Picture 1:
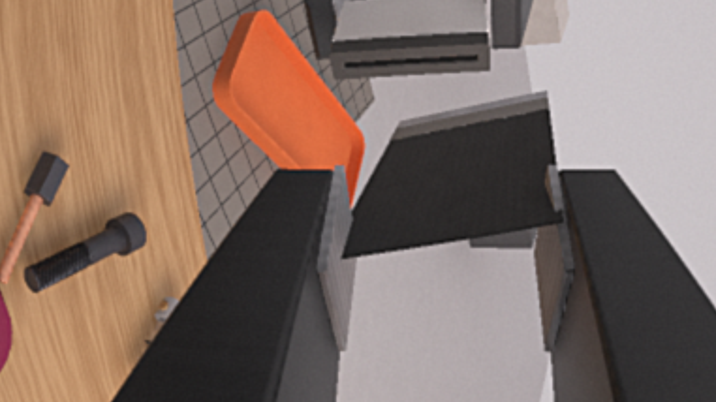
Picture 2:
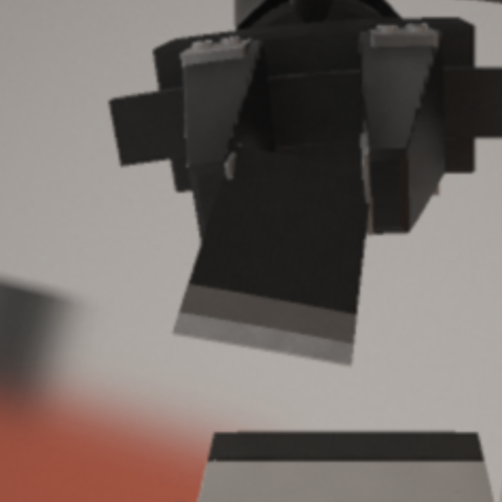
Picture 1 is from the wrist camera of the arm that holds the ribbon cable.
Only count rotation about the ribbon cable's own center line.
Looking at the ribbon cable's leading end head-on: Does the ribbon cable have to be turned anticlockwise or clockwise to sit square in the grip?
anticlockwise
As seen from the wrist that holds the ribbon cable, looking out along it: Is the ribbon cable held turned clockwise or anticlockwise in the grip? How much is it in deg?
15° anticlockwise
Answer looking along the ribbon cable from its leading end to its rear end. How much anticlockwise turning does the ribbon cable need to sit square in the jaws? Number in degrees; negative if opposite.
15
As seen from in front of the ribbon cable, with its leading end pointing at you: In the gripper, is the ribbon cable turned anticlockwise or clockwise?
clockwise
